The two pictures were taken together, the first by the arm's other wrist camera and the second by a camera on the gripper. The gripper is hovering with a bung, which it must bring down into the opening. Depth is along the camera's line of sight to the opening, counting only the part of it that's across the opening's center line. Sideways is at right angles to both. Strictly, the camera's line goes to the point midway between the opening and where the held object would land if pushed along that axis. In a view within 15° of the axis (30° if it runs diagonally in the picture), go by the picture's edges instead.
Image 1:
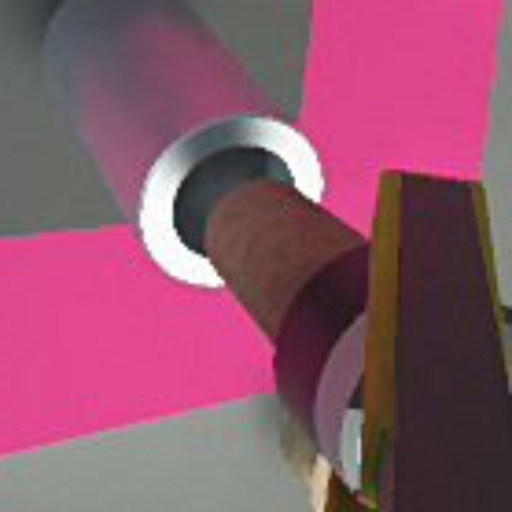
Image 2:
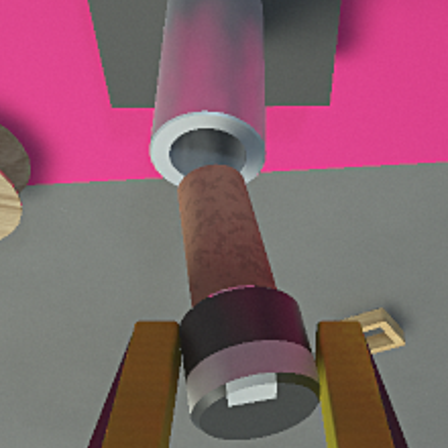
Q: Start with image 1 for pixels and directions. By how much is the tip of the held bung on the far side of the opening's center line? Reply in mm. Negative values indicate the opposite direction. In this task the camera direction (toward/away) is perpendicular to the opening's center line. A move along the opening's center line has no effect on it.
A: -0.9
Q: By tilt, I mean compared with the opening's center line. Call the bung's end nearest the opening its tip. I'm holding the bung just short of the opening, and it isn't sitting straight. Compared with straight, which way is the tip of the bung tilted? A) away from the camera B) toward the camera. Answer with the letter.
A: A
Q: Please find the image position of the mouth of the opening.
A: [234, 203]
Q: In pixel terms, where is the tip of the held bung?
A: [260, 233]
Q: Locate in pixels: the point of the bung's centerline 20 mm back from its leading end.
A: [339, 309]
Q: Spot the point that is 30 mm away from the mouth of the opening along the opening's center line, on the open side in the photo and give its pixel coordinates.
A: [352, 365]
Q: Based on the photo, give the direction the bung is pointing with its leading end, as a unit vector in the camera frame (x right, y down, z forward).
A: [-0.44, -0.27, 0.86]
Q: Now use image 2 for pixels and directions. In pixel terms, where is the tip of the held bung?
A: [211, 189]
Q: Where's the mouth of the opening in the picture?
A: [208, 156]
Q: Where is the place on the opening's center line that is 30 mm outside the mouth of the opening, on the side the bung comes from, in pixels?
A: [201, 297]
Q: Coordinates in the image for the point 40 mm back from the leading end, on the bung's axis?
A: [255, 399]
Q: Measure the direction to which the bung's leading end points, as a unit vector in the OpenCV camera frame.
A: [-0.18, -0.75, 0.63]
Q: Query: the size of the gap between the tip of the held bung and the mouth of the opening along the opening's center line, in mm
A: 8.1 mm
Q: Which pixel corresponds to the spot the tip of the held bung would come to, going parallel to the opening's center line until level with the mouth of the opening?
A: [213, 155]
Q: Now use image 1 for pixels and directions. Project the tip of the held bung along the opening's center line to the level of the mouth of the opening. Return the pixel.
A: [232, 196]
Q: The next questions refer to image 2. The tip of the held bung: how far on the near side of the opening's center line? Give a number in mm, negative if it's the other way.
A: 0.4
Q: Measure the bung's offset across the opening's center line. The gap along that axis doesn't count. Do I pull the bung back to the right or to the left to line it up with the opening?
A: left
